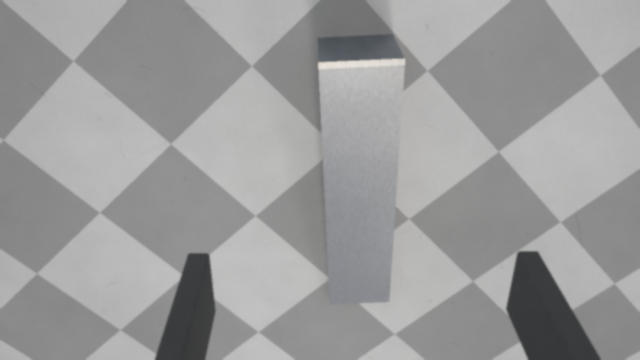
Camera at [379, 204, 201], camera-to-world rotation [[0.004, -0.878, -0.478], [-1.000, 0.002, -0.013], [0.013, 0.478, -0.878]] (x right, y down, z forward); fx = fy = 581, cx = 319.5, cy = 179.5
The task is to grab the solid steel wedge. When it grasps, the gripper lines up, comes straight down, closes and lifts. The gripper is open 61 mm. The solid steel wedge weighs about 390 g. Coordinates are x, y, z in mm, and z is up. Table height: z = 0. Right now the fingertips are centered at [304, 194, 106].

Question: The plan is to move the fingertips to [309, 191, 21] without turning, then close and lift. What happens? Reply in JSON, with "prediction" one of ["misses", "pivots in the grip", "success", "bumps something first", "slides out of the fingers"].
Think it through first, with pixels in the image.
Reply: Open fingertips: [260, 107] and [444, 106]
Their height above the table: 21 mm
Way in: clear.
The fingers overlap it by 7 mm from their tips.
Width at the pads: 26 mm
Once gripped, the pads press on it head-on.
Weight: about 390 g
Center of mass: [358, 158], 25 mm horizontally from the middle of where it's gripped
The pads can hold that.
Answer: {"prediction": "success"}

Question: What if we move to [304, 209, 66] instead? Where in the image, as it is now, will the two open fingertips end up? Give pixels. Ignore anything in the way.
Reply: [180, 185] and [410, 184]
